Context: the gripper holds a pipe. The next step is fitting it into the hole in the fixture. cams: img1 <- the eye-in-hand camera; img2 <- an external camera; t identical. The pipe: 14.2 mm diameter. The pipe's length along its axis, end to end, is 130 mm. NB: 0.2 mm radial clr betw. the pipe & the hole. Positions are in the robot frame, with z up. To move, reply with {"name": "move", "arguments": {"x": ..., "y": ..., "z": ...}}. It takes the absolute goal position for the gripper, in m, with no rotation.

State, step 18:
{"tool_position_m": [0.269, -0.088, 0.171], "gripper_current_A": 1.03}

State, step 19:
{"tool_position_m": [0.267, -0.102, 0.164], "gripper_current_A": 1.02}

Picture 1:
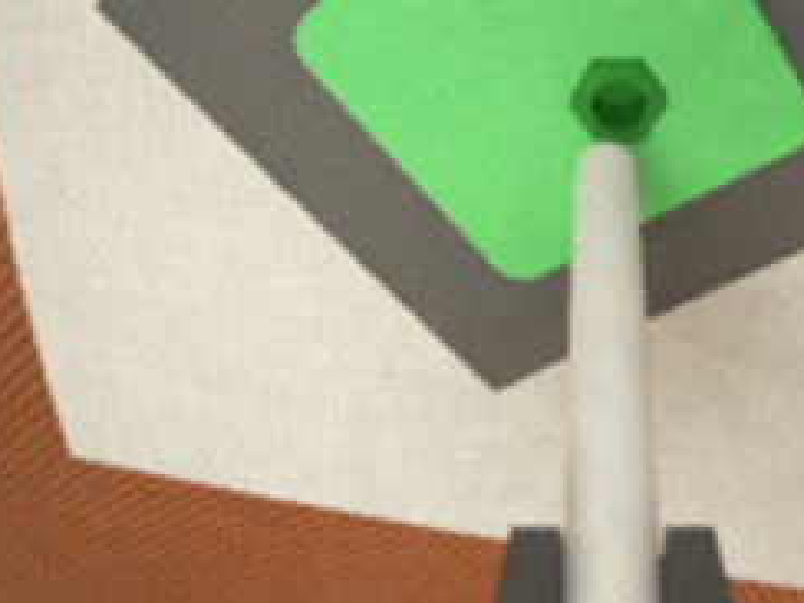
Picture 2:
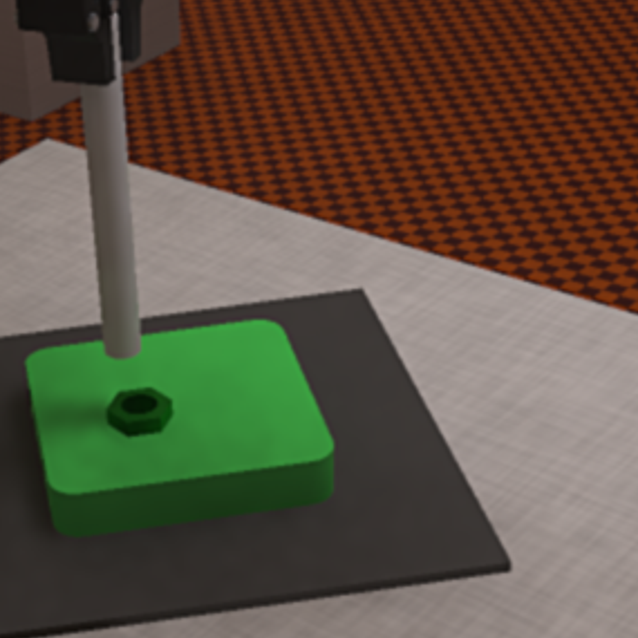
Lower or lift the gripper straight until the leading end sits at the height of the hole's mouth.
{"name": "move", "arguments": {"x": 0.267, "y": -0.102, "z": 0.143}}
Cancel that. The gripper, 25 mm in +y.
{"name": "move", "arguments": {"x": 0.267, "y": -0.077, "z": 0.164}}
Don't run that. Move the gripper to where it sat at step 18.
{"name": "move", "arguments": {"x": 0.269, "y": -0.088, "z": 0.171}}
